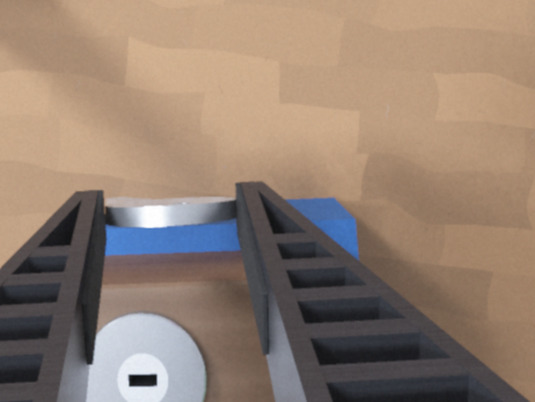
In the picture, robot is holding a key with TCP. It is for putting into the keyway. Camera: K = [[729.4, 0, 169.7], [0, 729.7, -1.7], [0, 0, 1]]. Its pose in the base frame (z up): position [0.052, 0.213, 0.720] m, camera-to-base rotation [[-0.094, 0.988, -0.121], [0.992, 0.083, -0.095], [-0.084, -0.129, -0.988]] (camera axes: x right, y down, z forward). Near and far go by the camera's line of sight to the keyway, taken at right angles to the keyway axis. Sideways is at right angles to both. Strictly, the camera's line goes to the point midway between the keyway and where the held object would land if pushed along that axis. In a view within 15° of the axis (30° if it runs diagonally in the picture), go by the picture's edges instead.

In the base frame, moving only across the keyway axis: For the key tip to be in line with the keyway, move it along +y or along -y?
+y
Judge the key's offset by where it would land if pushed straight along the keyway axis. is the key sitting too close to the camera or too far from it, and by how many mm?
too close to the camera, 37 mm
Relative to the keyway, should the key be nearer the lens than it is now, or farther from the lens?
Farther
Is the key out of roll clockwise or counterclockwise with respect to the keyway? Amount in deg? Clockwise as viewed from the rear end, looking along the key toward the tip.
Clockwise, 0.5°
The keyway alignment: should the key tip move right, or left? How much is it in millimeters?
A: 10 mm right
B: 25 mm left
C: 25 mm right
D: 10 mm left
C
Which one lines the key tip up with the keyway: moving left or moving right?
Right
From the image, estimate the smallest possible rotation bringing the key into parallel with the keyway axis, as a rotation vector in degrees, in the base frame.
[21, 8, 0]
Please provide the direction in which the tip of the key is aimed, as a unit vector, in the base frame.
[0.13, -0.36, -0.92]
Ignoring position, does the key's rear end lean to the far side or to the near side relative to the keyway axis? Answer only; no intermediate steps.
Near side
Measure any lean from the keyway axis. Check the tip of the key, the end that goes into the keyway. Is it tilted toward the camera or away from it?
Away from it
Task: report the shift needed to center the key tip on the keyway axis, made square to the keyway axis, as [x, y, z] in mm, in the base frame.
[43.7, 9.4, 0.0]
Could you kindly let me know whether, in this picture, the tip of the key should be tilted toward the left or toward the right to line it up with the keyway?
The tip should be tilted toward the right.
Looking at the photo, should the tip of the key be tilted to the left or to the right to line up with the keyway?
To the right.
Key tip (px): (116, 202)
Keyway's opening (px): (142, 380)
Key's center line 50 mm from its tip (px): (179, 212)
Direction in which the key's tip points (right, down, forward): [-0.29, 0.22, 0.93]
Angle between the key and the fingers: 30.1°
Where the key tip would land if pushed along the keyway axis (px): (123, 196)
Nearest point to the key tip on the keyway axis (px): (137, 397)
